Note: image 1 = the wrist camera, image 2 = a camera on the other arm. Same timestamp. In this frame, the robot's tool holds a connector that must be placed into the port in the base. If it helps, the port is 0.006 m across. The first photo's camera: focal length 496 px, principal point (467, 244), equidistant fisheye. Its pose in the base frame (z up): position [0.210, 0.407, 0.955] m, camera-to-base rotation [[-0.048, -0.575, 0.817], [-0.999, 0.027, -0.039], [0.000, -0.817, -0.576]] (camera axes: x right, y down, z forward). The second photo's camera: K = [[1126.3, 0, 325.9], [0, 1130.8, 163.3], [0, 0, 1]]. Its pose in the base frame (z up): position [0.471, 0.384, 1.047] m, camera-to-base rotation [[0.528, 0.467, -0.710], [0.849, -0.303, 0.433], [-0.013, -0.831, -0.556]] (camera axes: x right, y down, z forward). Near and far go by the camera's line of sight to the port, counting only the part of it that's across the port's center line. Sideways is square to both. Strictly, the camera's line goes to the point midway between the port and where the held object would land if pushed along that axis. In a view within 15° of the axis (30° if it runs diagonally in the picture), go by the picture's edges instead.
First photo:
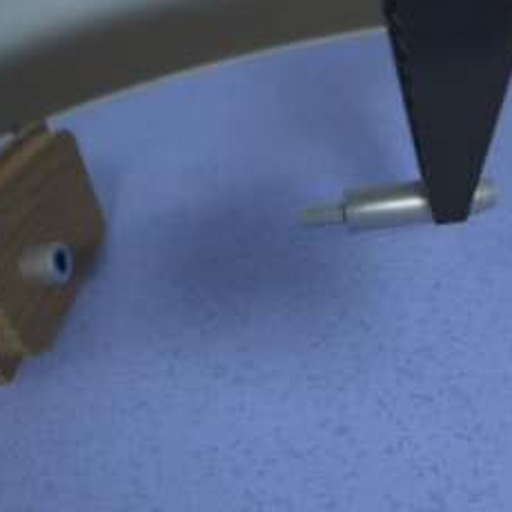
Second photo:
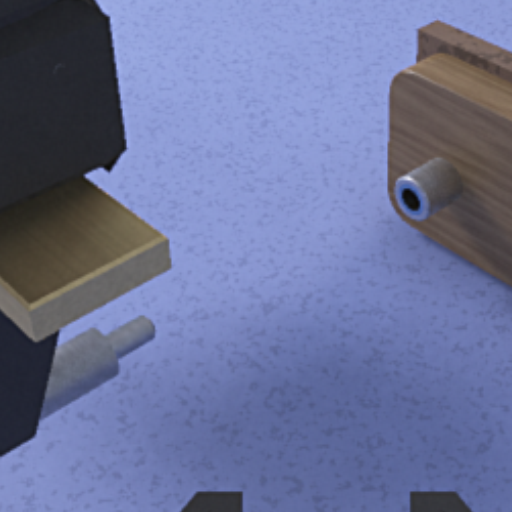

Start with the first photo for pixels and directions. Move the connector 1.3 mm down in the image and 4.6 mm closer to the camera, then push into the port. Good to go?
No. That move goes the wrong way. Move the connector 1.3 mm down in the image and 4.6 mm farther from the camera. Then push it straight in.
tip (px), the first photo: (300, 218)
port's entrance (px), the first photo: (61, 261)
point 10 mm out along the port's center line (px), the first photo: (88, 256)
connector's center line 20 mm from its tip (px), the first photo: (383, 206)
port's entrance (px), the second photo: (411, 199)
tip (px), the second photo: (150, 325)
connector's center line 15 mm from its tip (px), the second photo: (86, 361)
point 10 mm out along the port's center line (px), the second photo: (381, 217)
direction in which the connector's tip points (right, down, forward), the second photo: [0.73, -0.39, 0.56]
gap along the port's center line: 72.4 mm
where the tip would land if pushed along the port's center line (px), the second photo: (401, 181)
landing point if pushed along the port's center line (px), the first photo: (52, 258)
